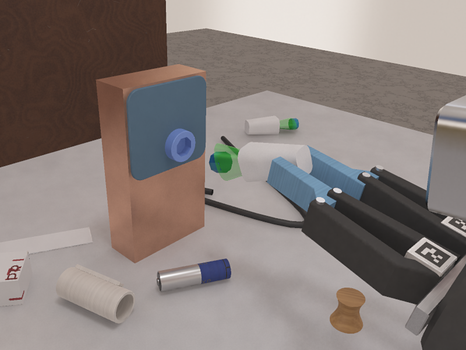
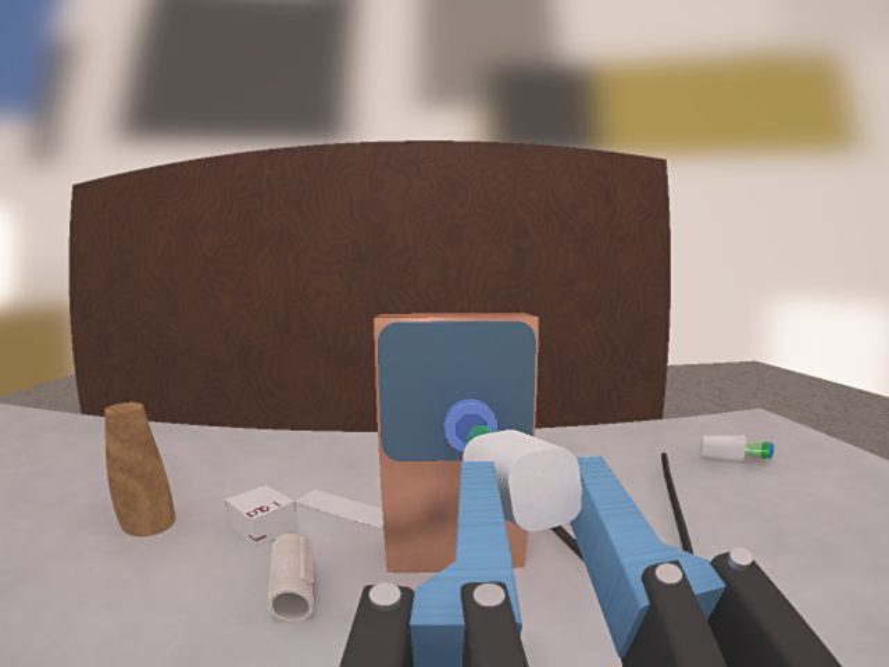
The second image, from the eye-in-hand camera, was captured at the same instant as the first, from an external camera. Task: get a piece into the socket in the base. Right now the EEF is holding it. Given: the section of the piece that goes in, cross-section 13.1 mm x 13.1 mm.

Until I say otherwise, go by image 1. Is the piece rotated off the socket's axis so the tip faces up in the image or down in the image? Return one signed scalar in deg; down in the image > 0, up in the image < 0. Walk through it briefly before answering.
Tip at (215, 162)
50 mm back along its center line: (277, 161)
If it were straight, that would be at (274, 186)
The difference has a component of 24.2 px up in the image
At about 1.65 px/mm, that's 24.2 / 1.65 = 14.7 mm
Its tail end leans asin(14.7 / 50) = 17° that way, so its tip points down in the image
So: 17

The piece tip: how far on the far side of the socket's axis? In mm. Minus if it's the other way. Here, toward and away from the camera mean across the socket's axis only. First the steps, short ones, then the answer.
Image 1: tip at (215, 162), socket at (183, 146)
Image 2: tip at (480, 460), socket at (471, 428)
Let g be the gap along the axis, d the offset away from image 1's camera, and s the offset downward in image 1
s ≈ 1.4 mm
In image 1 it looks 23.5 mm out along the axis: 0.73 g + 0.68 d = 23.5
In image 2 it looks -0.5 mm across the axis (right is positive): 0.64 d - 0.76 s = -0.5
Solving: g = 31.4 mm, d = 0.9 mm
So: 0.9

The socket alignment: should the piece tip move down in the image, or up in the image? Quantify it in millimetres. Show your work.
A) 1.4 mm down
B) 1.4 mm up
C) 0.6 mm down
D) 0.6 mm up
Tip at (215, 162), socket at (183, 146)
Gap along the axis ≈ 31.3 mm
Pushed straight in, it lands at (183, 149)
Its miss has a component of 2.0 px down in the image
Scale that way ≈ 1.4 px/mm
Offset = 2.0 / 1.4 = 1.4 mm
So: B

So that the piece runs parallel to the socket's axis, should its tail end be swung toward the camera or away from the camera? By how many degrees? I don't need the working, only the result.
Away, 5°
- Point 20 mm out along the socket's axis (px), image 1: (203, 155)
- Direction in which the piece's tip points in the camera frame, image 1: [-0.77, -0.01, 0.63]
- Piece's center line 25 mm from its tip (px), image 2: (497, 468)
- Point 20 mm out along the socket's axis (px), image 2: (476, 445)
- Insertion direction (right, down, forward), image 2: [-0.05, -0.11, 0.99]
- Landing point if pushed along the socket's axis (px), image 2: (471, 432)
